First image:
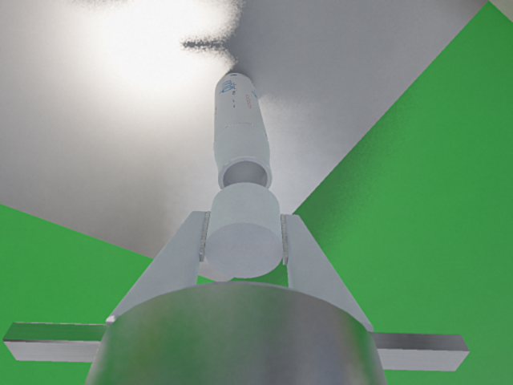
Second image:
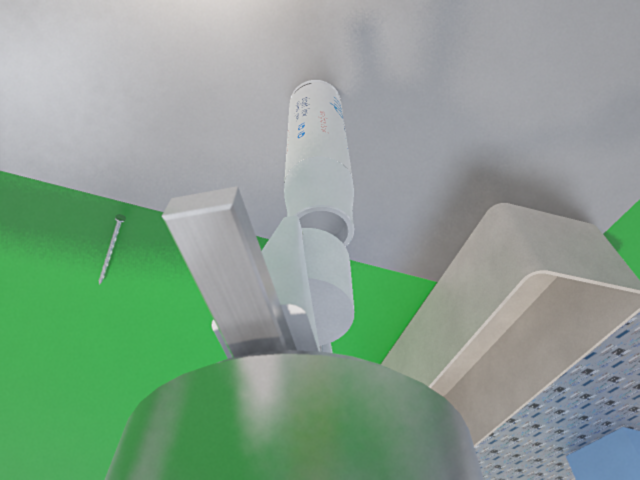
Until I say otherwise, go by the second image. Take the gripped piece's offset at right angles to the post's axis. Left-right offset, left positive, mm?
5.3 mm

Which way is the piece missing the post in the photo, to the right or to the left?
It's missing it to the left.

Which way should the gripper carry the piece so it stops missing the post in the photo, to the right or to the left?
It should carry it to the right.

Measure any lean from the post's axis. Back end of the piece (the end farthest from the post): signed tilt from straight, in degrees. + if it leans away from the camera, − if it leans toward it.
-5°
